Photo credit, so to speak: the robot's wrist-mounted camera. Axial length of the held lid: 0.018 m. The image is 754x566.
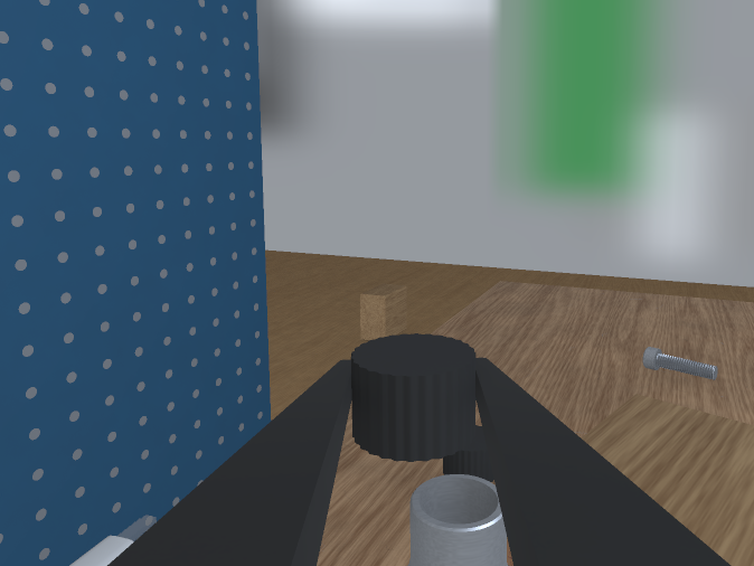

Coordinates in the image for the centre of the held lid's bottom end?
(414, 430)
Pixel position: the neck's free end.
(458, 499)
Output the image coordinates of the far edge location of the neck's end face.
(456, 474)
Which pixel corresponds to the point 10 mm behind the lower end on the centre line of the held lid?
(413, 387)
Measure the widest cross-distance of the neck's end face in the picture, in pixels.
93
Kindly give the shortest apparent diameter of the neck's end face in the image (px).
54
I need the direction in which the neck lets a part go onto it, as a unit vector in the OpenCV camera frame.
[0.00, 0.99, 0.11]
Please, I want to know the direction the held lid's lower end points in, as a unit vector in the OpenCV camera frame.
[0.00, 0.99, 0.11]
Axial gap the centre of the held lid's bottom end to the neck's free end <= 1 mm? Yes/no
No
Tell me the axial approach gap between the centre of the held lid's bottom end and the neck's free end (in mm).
12
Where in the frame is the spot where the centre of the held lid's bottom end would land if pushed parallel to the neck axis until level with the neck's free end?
(414, 481)
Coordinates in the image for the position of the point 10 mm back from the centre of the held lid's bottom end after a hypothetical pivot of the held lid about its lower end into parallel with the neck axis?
(413, 387)
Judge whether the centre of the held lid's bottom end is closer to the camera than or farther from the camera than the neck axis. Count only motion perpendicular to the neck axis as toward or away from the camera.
Farther
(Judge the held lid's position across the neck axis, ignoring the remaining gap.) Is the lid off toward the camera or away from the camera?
away from the camera
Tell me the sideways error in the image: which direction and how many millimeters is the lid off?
Left, 10 mm
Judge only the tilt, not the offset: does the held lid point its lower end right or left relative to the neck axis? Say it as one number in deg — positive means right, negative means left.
0
